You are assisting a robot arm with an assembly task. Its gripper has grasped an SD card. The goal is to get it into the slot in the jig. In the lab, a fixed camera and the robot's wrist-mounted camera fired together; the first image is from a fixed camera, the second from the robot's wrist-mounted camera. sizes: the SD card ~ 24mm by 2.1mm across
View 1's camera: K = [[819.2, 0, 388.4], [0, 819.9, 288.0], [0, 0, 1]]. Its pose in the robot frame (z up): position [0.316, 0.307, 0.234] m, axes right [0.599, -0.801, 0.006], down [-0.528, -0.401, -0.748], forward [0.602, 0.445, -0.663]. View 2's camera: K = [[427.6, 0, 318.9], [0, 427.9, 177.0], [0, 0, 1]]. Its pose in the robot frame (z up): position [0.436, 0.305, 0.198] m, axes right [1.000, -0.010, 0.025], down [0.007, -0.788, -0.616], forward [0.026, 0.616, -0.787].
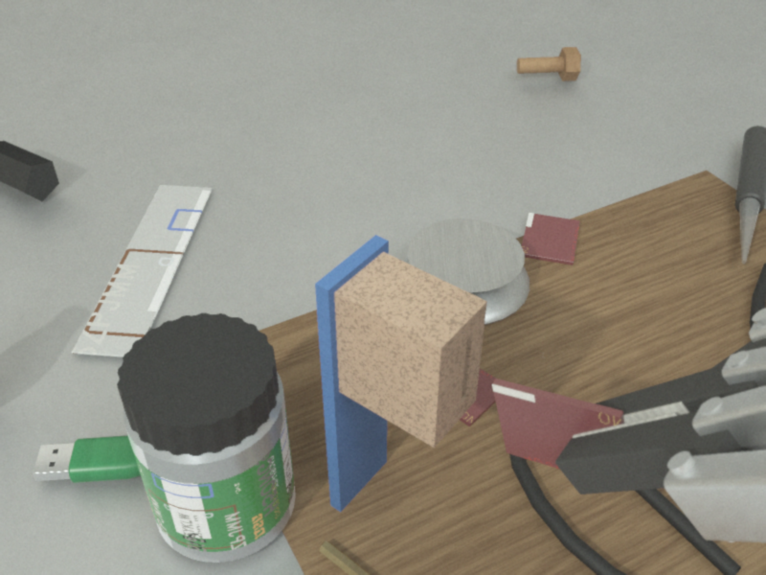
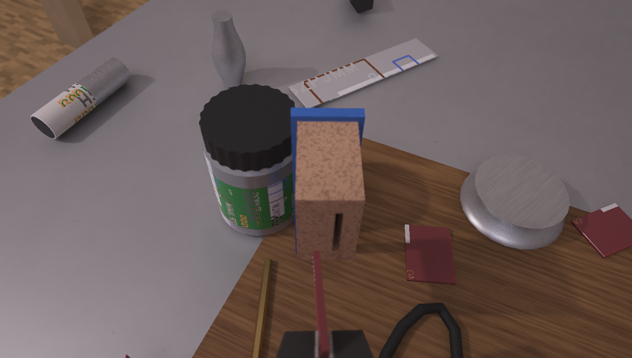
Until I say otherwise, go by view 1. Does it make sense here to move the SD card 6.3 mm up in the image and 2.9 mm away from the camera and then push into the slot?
No. Swing the SD card's tail end 12° down in the image and 10° away from the camera, pivoting on its leading end. Roll it 2° clockwise, as seen from its tail end. Then make that move, and push it straight in.

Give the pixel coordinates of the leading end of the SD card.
(500, 416)

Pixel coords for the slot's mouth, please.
(466, 370)

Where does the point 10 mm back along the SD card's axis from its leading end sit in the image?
(537, 426)

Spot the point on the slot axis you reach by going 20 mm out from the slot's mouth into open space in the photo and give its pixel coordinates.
(533, 405)

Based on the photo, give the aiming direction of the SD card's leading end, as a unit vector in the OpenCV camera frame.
[-0.81, -0.16, 0.56]

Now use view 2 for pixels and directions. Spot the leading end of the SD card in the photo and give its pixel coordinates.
(317, 276)

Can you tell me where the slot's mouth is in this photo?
(337, 233)

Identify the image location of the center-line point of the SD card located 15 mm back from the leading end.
(320, 318)

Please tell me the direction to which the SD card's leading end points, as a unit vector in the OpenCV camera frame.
[-0.08, -0.60, 0.79]

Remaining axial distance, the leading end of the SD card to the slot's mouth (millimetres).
14.6 mm

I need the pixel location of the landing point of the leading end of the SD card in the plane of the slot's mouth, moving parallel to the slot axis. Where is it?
(316, 236)

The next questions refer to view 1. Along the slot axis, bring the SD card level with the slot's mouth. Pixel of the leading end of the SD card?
(451, 389)
